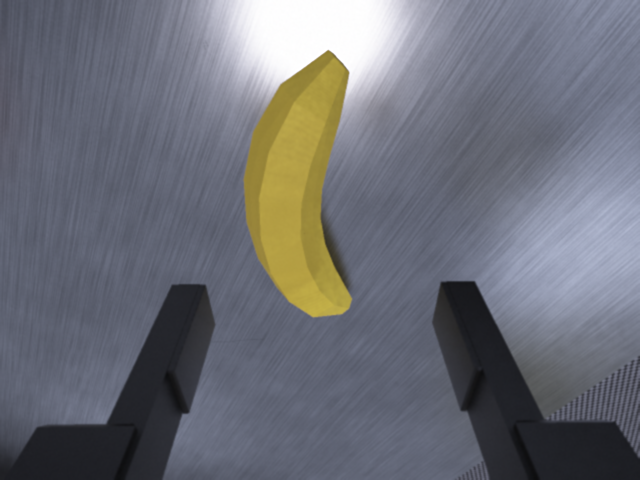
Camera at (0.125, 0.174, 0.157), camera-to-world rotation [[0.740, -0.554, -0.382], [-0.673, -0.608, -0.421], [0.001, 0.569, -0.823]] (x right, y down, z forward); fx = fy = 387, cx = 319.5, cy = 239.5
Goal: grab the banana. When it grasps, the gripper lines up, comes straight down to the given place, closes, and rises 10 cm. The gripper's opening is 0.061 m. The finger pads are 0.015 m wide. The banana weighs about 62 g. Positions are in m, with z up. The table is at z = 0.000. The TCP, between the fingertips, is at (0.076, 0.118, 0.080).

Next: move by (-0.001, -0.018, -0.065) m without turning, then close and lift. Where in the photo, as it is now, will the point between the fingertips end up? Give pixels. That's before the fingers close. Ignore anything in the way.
(347, 220)

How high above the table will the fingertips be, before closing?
0.015 m

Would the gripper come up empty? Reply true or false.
true
